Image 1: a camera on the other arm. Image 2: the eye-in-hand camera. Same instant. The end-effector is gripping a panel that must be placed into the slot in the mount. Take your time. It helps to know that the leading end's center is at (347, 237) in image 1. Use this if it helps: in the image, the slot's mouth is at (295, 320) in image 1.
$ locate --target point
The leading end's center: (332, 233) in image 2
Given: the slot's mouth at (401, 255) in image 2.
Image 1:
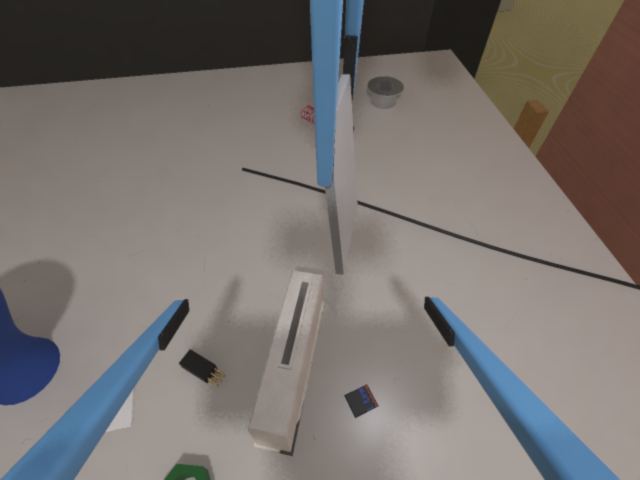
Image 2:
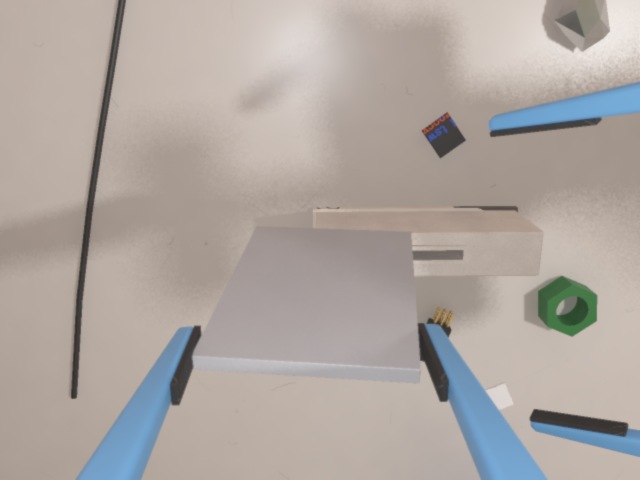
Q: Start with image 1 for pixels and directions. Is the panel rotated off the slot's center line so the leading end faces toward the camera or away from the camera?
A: Toward

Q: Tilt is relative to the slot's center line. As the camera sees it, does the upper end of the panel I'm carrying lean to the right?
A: No

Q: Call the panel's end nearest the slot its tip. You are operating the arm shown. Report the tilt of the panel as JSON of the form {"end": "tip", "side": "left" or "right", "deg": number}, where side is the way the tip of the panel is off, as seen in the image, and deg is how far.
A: {"end": "tip", "side": "right", "deg": 7}

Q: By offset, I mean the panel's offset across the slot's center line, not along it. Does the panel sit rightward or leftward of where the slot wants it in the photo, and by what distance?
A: Rightward, 29.2 mm

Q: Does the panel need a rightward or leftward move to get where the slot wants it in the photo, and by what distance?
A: Leftward, 29.2 mm

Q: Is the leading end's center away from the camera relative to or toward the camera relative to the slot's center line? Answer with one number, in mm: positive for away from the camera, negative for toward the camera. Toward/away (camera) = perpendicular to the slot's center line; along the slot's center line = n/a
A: 27.5

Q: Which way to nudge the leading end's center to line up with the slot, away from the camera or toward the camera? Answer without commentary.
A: Toward

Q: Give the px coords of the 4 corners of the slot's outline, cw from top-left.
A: (301, 281), (308, 282), (288, 365), (280, 363)

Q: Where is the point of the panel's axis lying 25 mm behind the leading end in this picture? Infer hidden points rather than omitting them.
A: (344, 201)

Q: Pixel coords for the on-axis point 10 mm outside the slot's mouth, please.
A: (295, 312)

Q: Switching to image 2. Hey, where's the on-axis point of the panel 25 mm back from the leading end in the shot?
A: (325, 266)

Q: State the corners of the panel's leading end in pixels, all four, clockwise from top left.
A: (256, 225), (411, 231), (410, 242), (257, 236)

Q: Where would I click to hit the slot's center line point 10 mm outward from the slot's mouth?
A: (404, 263)

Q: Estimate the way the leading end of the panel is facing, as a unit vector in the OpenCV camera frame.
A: [0.11, -0.43, 0.90]

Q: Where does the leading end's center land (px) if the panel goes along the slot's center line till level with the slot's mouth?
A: (328, 203)

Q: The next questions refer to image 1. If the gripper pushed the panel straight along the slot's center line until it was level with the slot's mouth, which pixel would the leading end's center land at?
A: (343, 282)

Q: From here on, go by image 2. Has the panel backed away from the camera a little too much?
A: No

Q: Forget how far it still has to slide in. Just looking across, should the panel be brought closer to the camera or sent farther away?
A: farther away
